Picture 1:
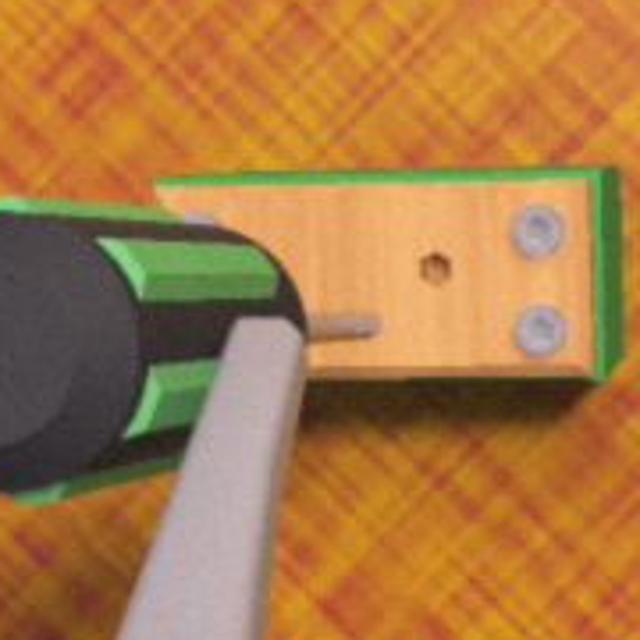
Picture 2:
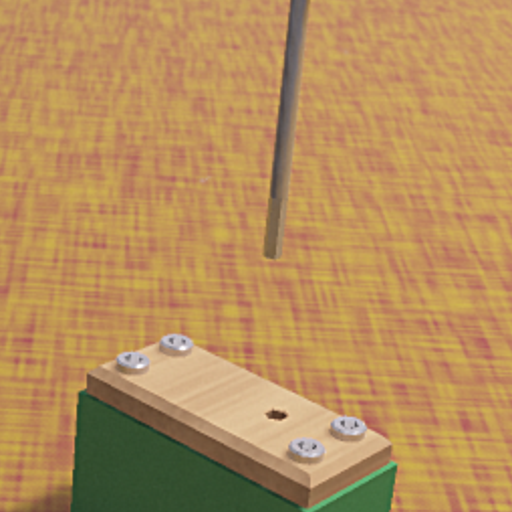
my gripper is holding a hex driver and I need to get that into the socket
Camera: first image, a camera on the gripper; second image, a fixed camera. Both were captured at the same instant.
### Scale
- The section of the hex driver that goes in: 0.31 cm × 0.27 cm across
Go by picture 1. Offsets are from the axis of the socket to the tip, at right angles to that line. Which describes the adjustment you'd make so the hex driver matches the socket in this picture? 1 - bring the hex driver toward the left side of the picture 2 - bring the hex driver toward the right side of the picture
2
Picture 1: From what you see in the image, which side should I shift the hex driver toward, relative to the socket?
The right
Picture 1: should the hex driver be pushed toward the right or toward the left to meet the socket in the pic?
toward the right
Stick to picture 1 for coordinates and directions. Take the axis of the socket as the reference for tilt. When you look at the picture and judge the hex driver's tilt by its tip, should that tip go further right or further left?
The tip should go further left.
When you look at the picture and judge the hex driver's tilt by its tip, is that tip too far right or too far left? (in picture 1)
The tip is too far right.
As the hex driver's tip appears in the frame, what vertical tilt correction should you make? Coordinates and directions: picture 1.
Tip tilted up
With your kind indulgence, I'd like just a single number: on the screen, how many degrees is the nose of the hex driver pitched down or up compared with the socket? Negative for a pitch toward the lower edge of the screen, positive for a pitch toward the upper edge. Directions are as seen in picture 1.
-4°
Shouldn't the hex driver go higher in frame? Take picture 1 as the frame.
Yes
